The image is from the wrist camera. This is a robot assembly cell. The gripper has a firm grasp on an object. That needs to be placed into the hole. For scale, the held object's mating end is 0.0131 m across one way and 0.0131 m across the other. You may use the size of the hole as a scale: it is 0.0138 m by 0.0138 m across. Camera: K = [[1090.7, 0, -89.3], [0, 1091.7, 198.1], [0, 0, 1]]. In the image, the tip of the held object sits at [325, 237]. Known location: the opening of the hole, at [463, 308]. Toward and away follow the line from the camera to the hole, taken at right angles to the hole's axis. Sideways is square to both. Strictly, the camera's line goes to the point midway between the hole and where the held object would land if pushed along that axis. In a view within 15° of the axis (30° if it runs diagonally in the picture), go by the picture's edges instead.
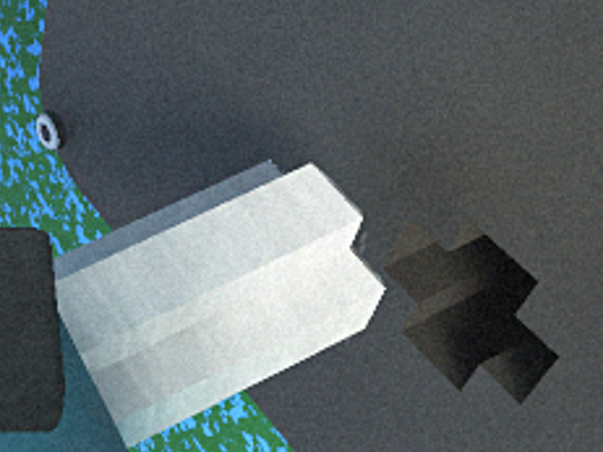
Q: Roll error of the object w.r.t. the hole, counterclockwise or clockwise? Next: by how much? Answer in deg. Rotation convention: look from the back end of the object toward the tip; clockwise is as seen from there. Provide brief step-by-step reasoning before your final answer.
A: Across its tip, its midline runs from [279, 185] to [376, 294]
Matched to the hole, that would run from [278, 187] to [377, 292]
So it's rolled about 2° clockwise
=> clockwise, 2°
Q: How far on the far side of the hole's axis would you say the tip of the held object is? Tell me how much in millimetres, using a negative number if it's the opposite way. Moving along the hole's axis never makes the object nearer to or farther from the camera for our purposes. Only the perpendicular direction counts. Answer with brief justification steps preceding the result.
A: Tip at [325, 237], hole at [463, 308]
Gap along the axis ≈ 5.2 mm
Pushed straight in, it lands at [378, 213]
Its miss has a component of 24.4 px away from the camera
Scale that way ≈ 9.08 px/mm
Offset = 24.4 / 9.08 = 2.7 mm
=> 2.7
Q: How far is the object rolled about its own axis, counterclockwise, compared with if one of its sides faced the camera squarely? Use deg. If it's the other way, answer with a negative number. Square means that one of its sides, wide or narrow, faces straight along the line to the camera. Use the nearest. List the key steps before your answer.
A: Across its tip, its midline runs from [279, 185] to [376, 294]
Square to the camera, that would run from [288, 171] to [363, 305]
So it's rolled about 24° counterclockwise
=> 24
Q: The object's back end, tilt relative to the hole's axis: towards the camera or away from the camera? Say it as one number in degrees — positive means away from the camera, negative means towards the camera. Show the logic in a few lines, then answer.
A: Tip at [325, 237]
20 mm back along its center line: [96, 348]
If it were straight, that would be at [103, 338]
The difference has a component of 12.8 px away from the camera
At about 5.75 px/mm, that's 12.8 / 5.75 = 2.2 mm
Its back end leans asin(2.2 / 20) = 6° that way, so its tip points towards the camera
=> 6
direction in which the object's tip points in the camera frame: [0.90, -0.39, 0.20]
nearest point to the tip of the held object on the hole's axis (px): [409, 336]
